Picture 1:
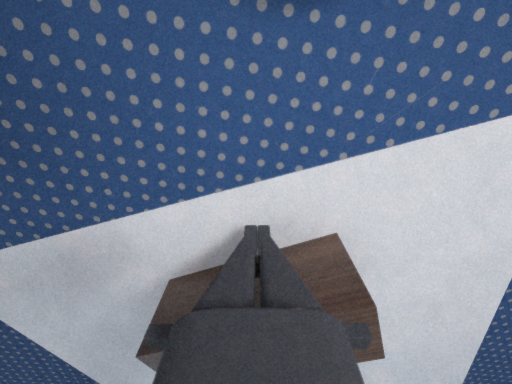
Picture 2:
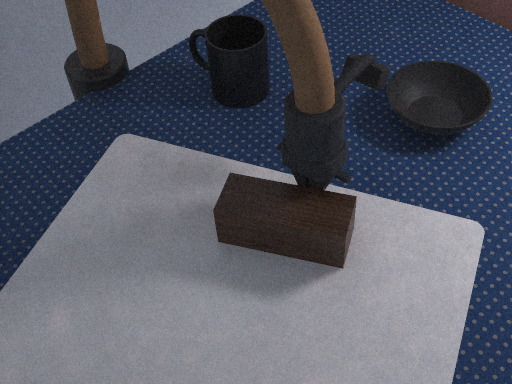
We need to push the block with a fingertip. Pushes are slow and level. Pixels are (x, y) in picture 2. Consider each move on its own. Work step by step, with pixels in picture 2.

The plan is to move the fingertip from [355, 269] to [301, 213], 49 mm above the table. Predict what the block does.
Center of mass: [285, 219]
Looking along the push, its line passes 10 mm right of the center of mass.
Pushing on the right turns it counterclockwise.
Answer: It slides, and turns counterclockwise by about 25° (seen from above).

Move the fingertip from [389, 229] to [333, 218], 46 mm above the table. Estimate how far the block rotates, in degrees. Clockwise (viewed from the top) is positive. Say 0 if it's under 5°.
Center of mass: [285, 219]
The line of the push goes through the center of mass.
That leaves almost no lever to turn it.
Answer: 0

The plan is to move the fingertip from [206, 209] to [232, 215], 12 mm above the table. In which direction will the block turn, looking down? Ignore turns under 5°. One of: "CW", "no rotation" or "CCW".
Center of mass: [285, 219]
Looking along the push, its line passes 1 mm left of the center of mass.
That leaves almost no lever to turn it.
Answer: no rotation

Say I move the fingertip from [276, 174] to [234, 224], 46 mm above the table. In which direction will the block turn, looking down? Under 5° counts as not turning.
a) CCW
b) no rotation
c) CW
Center of mass: [285, 219]
Looking along the push, its line passes 36 mm right of the center of mass.
Pushing on the right turns it counterclockwise.
Answer: a

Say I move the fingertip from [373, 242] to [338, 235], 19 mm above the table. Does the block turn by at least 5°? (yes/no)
Center of mass: [285, 219]
The line of the push goes through the center of mass.
That leaves almost no lever to turn it.
Answer: no
